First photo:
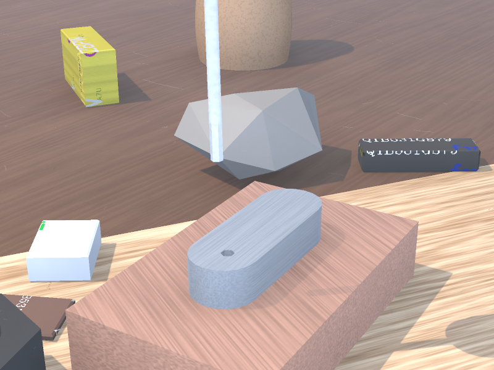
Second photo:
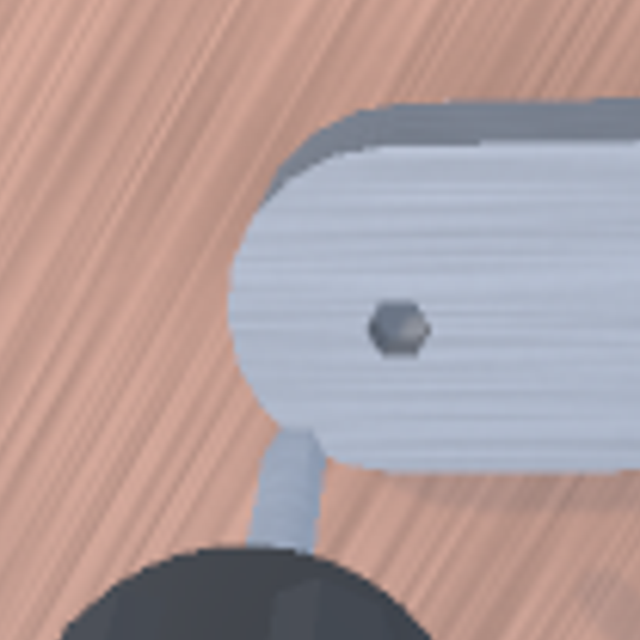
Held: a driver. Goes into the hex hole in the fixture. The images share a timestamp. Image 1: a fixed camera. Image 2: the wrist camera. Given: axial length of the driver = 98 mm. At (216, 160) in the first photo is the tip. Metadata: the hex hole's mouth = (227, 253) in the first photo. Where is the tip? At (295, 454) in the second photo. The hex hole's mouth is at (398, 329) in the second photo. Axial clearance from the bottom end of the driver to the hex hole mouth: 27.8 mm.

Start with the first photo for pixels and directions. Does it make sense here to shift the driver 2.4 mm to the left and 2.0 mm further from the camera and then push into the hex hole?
No. That move goes the wrong way. Swing the driver's rear end 6° nearer to the camera, pivoting on its tip. Twist it 5° anticlockwise, as seen from its rear end. Move the driver 2.4 mm to the right and 2.0 mm further from the camera. Then push it straight in.

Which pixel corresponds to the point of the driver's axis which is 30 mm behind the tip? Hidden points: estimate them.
(212, 42)

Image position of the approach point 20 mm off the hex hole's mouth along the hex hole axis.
(226, 185)

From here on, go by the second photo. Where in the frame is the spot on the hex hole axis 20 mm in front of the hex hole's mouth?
(366, 427)

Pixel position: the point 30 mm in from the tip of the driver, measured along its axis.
(272, 599)

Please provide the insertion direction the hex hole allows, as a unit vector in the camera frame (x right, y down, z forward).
[0.13, -0.30, 0.95]

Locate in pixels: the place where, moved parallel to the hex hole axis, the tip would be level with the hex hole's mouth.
(347, 314)

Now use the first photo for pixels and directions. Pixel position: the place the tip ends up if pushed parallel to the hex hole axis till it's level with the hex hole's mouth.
(218, 256)

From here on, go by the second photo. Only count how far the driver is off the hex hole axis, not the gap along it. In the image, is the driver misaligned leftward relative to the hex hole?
Yes

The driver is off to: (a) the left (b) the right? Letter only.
a
